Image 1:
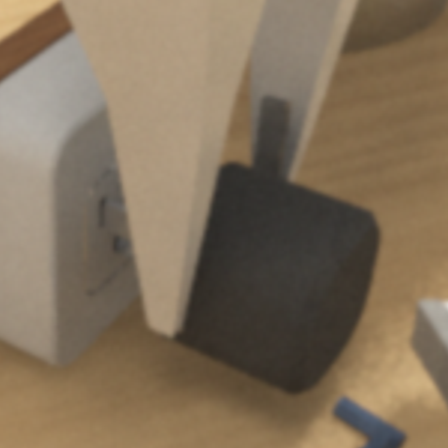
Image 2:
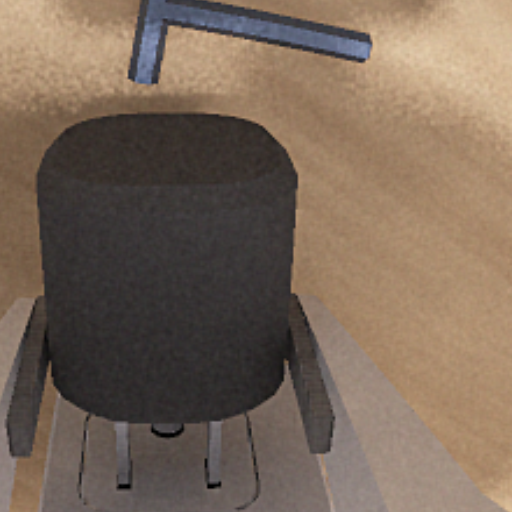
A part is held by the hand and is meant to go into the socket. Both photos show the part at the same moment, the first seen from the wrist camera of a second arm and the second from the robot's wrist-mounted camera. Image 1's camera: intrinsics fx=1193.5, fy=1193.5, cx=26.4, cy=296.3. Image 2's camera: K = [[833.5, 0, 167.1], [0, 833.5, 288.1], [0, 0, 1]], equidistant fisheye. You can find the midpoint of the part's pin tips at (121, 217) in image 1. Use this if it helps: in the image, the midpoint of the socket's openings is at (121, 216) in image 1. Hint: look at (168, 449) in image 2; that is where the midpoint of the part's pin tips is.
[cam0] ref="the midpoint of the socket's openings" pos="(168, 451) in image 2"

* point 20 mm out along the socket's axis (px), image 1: (210, 253)
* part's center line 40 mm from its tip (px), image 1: (307, 294)
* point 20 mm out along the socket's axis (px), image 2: (167, 336)
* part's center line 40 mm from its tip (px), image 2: (166, 197)
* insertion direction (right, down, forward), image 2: [0.01, 0.89, 0.46]
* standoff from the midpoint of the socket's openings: 0 mm
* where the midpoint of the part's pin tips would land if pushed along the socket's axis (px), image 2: (168, 450)
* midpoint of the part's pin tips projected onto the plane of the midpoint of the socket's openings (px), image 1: (120, 217)
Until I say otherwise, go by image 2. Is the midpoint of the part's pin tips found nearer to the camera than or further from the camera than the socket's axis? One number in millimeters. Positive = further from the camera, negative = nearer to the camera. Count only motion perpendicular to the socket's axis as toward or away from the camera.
0
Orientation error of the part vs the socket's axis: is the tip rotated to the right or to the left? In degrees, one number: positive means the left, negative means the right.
0
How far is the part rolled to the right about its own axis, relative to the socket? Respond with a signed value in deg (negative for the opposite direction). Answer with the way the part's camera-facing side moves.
0
